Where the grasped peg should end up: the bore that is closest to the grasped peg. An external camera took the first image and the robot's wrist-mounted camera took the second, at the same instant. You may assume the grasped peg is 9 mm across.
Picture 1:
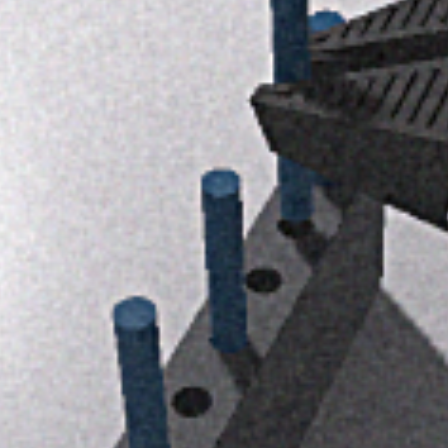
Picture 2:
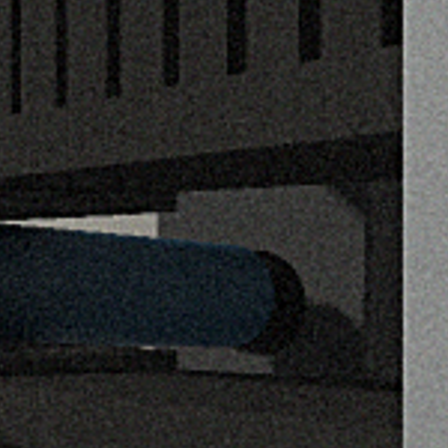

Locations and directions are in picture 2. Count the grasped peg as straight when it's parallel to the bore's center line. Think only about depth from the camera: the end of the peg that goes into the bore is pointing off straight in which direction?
Toward the camera
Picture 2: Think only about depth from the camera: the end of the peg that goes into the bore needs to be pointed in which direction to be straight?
Away from the camera
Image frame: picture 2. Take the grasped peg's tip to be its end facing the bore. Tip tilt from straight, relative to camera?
1.6° toward the camera.
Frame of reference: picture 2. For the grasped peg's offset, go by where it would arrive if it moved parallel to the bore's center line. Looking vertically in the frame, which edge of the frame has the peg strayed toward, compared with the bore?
The top edge
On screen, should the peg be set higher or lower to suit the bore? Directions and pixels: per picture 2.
lower
